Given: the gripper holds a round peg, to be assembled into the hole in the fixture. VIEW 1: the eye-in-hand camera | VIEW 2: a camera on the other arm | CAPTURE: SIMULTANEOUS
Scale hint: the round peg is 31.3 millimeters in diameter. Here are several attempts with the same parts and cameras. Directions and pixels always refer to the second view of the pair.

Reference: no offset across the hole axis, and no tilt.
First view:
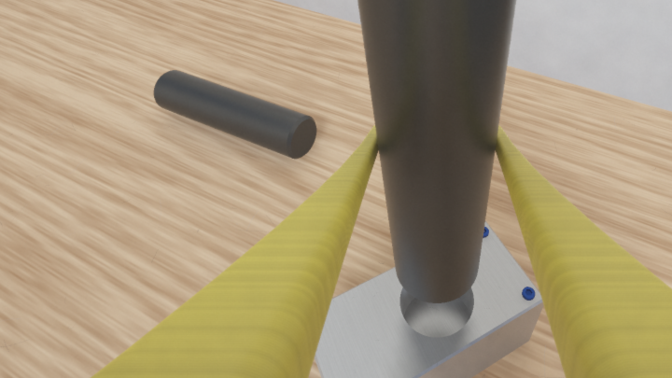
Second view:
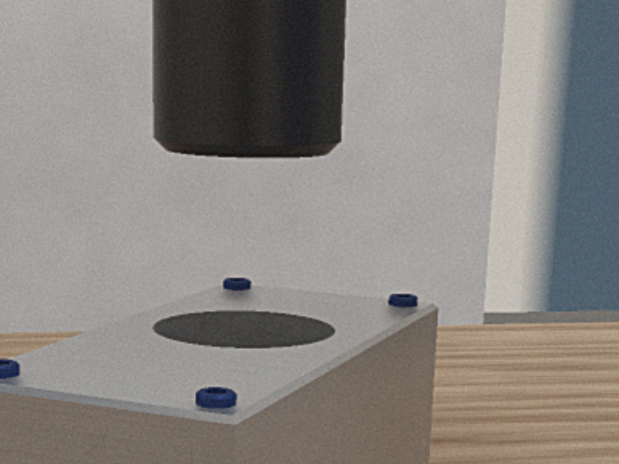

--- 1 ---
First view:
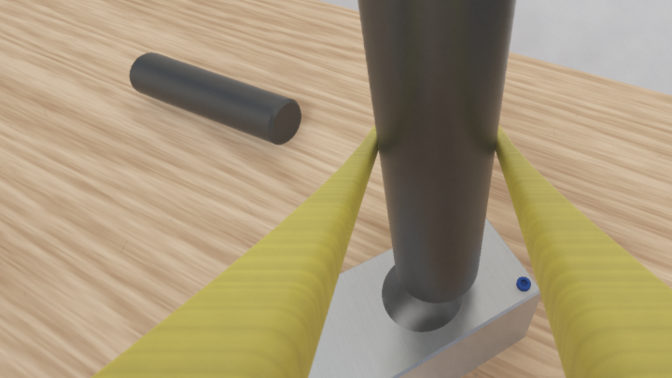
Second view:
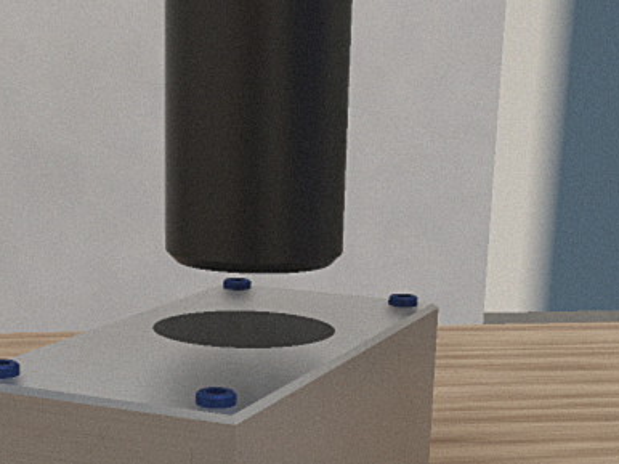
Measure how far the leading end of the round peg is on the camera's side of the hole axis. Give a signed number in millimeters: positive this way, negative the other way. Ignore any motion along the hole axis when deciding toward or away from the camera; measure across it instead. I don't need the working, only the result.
-7.3
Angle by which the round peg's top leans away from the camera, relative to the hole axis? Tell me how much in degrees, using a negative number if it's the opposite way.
0.0
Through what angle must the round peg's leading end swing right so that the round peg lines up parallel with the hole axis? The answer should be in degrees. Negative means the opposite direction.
0.0
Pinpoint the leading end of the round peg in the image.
(253, 261)

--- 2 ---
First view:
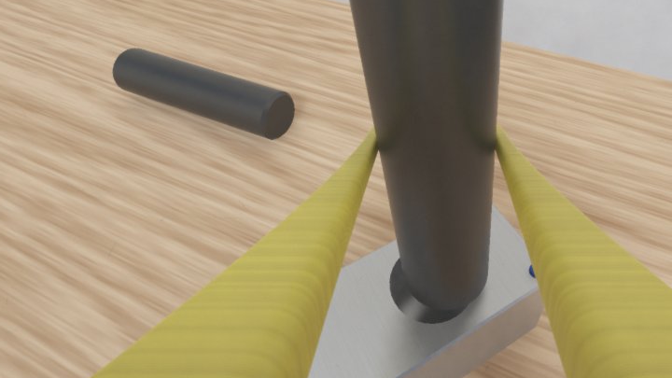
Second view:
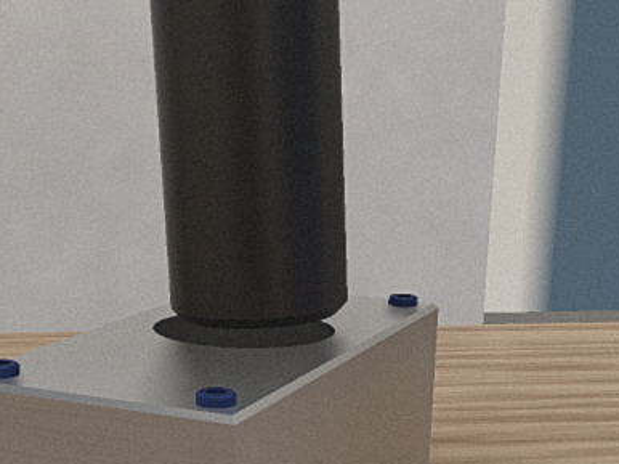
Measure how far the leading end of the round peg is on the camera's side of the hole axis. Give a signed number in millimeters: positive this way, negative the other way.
-5.1
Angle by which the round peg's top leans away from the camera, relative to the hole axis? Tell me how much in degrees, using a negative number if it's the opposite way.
0.7
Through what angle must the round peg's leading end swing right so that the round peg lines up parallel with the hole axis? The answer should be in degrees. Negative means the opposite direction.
-3.9
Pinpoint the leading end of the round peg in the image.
(259, 313)

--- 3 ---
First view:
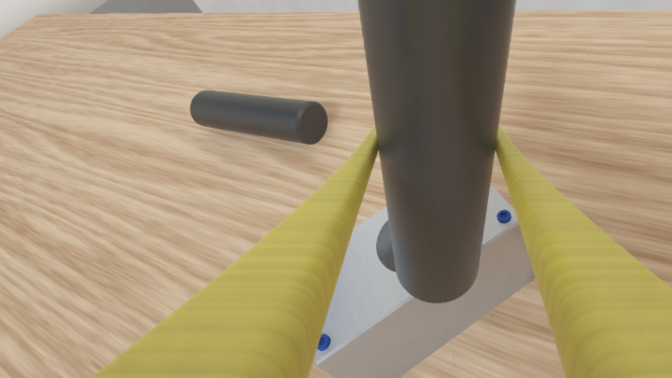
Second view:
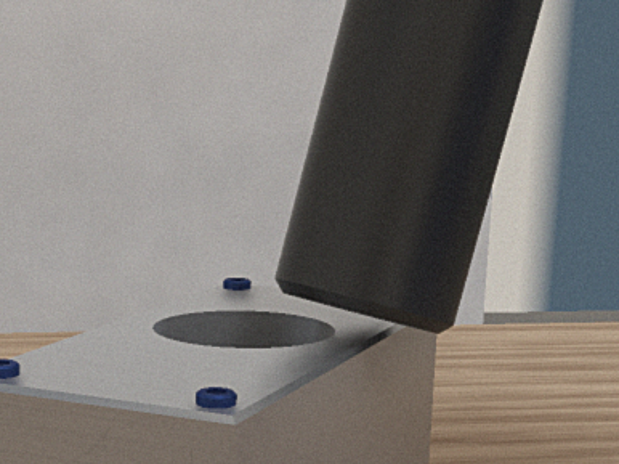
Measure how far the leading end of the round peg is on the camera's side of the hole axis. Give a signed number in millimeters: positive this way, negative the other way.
5.2
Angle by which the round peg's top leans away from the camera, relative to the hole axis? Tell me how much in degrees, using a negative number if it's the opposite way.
11.0
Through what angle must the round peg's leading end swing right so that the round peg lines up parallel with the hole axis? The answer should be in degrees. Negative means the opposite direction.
13.1
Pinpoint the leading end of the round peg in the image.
(360, 313)
